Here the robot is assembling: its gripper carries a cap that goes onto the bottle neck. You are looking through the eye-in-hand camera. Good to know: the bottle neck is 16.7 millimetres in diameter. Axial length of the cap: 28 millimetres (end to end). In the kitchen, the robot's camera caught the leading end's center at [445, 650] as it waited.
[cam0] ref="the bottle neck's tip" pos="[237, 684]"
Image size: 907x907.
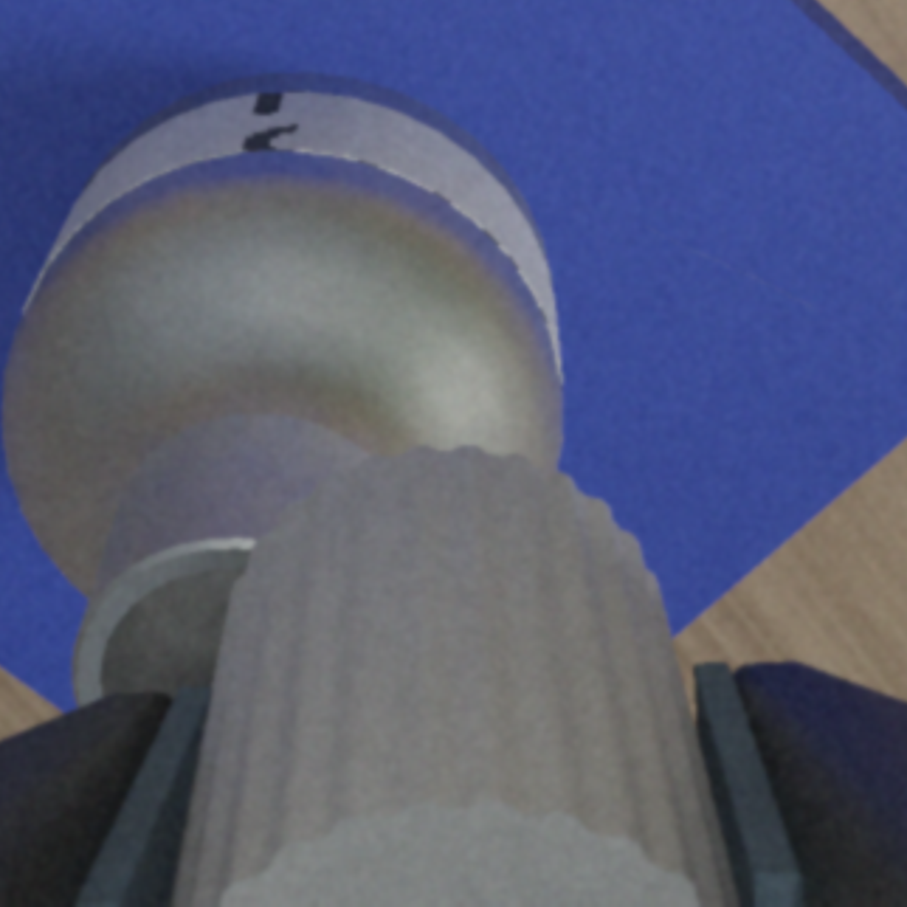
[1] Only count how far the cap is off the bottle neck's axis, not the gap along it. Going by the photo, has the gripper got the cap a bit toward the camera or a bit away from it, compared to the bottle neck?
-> A bit toward the camera, 6.2 mm.
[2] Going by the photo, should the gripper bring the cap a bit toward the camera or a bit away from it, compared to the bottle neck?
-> A bit away from the camera, 6.2 mm.
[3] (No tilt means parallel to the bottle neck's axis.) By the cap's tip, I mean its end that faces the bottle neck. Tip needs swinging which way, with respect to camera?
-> Toward the camera.
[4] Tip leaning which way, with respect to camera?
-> Away from the camera.
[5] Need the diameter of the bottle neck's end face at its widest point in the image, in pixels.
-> 334 px
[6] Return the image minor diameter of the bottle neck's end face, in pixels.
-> 274 px
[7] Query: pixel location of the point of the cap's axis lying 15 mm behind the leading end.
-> [452, 845]
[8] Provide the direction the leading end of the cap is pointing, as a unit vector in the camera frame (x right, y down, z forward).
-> [-0.03, -0.23, 0.97]
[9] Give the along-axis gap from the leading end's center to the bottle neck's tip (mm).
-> 4.1 mm
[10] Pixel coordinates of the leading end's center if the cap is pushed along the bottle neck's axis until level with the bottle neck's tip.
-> [446, 599]
